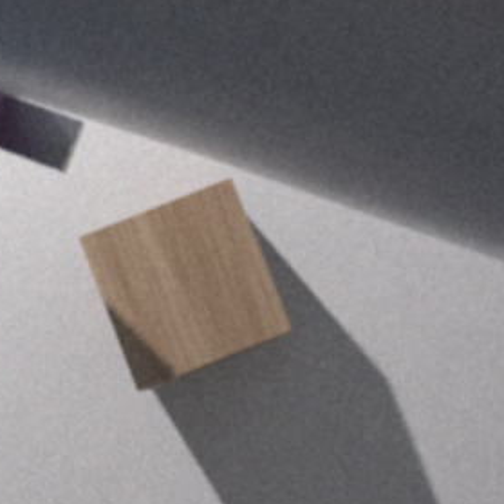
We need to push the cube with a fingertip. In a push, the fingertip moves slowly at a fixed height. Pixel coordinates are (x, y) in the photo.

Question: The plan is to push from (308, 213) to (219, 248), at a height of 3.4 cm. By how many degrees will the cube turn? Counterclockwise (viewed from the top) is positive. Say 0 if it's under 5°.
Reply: 23
